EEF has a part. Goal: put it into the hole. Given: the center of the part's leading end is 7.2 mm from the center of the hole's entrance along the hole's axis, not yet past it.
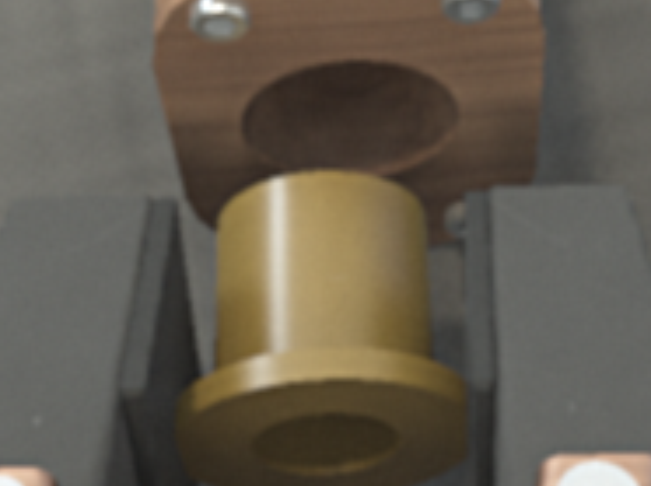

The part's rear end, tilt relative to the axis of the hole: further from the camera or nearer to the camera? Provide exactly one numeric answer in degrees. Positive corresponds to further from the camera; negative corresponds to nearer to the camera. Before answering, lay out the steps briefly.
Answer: Leading end at [322, 225]
10 mm back along its center line: [324, 355]
If it were straight, that would be at [326, 355]
The difference has a component of 0.0 px nearer to the camera
At about 6.3 px/mm, that's 0.0 / 6.3 = 0.0 mm
Its rear end leans asin(0.0 / 10) = 0° that way
So: 0
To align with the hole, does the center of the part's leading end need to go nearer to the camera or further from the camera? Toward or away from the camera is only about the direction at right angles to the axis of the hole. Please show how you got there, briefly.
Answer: Leading end at [322, 225], hole at [350, 122]
Gap along the axis ≈ 7.2 mm
Pushed straight in, it lands at [319, 140]
Its miss has a component of 16.8 px further from the camera
Scale that way ≈ 7.03 px/mm
Offset = 16.8 / 7.03 = 2.4 mm
So: nearer
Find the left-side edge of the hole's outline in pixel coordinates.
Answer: [240, 128]
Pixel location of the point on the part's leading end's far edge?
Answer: [324, 274]
